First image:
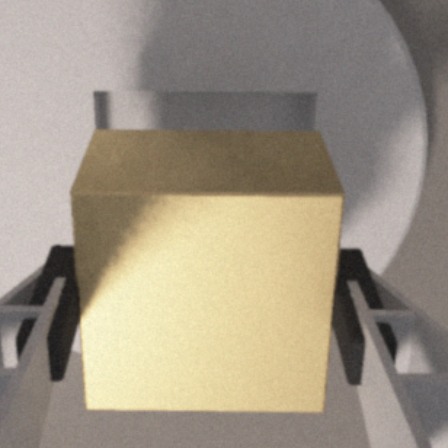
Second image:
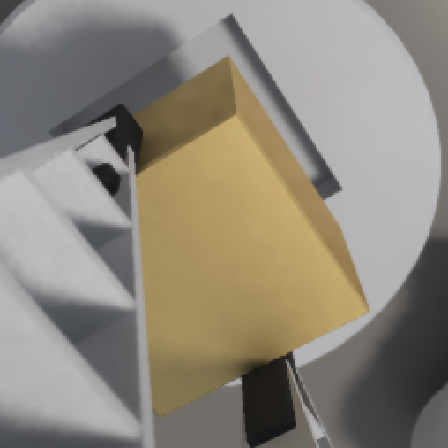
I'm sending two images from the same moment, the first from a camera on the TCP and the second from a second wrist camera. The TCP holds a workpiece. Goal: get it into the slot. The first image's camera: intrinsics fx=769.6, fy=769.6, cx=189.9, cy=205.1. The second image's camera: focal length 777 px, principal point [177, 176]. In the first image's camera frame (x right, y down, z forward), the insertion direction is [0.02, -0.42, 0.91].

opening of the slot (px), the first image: [203, 193]
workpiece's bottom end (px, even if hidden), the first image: [205, 229]
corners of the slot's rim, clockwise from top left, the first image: [93, 90], [316, 92], [302, 285], [103, 283]
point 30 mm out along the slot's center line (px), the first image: [203, 253]
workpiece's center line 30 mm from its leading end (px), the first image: [205, 305]
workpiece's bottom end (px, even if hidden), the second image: [194, 198]
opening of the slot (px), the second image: [197, 161]
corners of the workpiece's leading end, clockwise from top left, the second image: [47, 170], [227, 57], [337, 226], [165, 319]
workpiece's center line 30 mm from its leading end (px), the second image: [194, 275]
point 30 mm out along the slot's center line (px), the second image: [197, 221]
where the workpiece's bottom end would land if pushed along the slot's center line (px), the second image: [194, 160]
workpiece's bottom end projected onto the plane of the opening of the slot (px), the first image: [205, 191]
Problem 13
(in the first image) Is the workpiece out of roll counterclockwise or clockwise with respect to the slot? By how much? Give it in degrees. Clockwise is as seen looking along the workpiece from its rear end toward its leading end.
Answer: 0 degrees
